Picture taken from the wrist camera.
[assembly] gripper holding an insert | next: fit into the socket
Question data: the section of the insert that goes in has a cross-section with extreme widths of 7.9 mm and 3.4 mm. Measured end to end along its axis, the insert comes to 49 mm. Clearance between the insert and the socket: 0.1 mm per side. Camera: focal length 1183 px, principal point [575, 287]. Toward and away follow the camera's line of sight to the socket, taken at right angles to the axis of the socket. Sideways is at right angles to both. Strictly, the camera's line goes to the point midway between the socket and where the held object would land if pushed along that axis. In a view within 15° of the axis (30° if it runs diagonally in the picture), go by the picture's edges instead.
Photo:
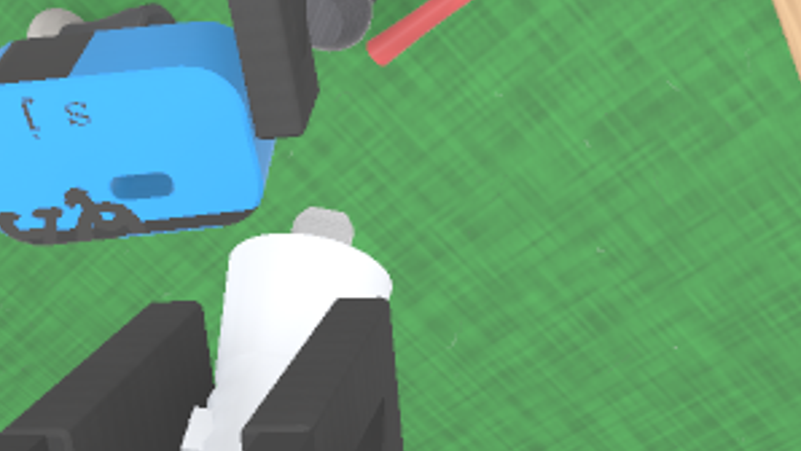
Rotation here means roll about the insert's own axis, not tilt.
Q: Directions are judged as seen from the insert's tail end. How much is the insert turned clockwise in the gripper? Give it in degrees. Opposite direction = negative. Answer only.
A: 16.0
